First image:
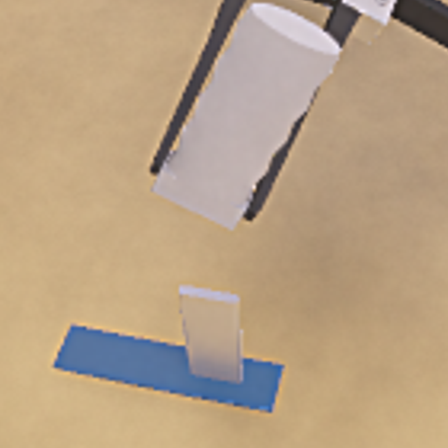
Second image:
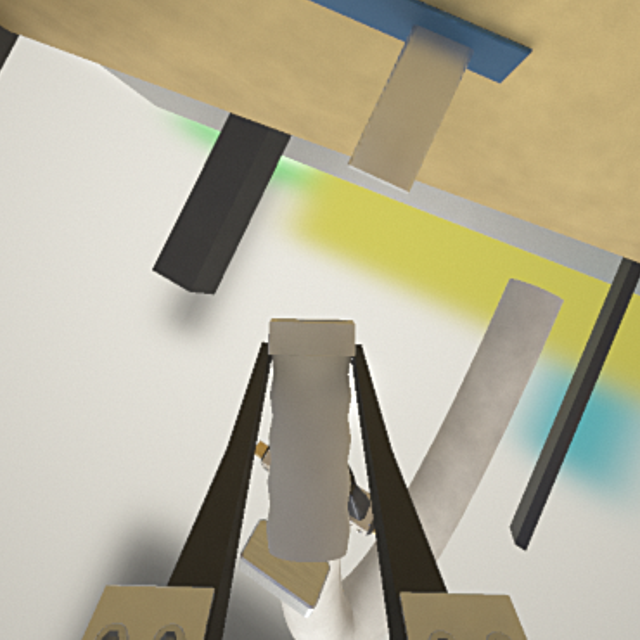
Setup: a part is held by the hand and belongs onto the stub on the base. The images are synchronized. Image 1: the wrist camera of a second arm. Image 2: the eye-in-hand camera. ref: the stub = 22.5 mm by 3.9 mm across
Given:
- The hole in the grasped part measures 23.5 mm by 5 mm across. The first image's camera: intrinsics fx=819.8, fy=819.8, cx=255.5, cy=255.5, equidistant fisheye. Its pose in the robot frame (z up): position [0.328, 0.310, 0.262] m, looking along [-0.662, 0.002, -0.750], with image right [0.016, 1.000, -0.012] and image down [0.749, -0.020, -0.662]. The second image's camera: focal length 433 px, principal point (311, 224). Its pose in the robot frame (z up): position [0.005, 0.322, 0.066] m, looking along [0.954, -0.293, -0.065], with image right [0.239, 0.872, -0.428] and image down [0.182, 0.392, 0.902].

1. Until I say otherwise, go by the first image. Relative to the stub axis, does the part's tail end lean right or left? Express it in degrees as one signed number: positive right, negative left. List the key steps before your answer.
Leading end at (196, 200)
50 mm back along its center line: (260, 88)
If it were straight, that would be at (184, 67)
The difference has a component of 74.0 px right
At about 3.77 px/mm, that's 74.0 / 3.77 = 19.6 mm
Its tail end leans asin(19.6 / 50) = 23° that way, so its leading end points left
=> 23

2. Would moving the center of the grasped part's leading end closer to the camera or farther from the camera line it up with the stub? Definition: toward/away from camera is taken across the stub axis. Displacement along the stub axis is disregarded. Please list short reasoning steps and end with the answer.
The first image: leading end at (196, 200), stub at (208, 294)
The second image: leading end at (312, 320), stub at (377, 179)
Let g be the gap along the axis, d the offset away from the first image's camera, and s the offset to the right in the first image
s ≈ -1.3 mm
In the first image it looks 28.8 mm out along the axis: 0.63 g + 0.78 d = 28.8
In the second image it looks 51.5 mm out along the axis: 0.98 g - 0.21 d - 0.06 s = 51.5
Solving: g = 51.5 mm, d = -4.7 mm
=> farther

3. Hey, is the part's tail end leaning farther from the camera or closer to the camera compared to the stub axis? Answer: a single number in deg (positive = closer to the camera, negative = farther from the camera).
8

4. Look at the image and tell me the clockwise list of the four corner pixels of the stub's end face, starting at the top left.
(180, 284), (239, 295), (237, 303), (177, 293)

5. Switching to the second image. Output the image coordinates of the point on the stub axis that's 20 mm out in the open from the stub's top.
(352, 233)

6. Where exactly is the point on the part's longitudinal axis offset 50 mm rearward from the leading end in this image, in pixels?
(309, 477)

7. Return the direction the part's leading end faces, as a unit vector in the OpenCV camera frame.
[0.02, -1.00, 0.10]

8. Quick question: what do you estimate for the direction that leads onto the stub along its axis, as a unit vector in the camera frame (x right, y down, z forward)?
[0.43, -0.90, 0.06]

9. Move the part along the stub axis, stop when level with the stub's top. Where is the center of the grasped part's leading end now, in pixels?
(376, 182)

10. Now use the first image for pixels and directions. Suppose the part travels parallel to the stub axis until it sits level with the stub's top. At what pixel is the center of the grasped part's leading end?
(205, 304)

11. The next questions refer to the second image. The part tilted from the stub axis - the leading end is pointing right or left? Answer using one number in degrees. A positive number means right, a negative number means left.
-24
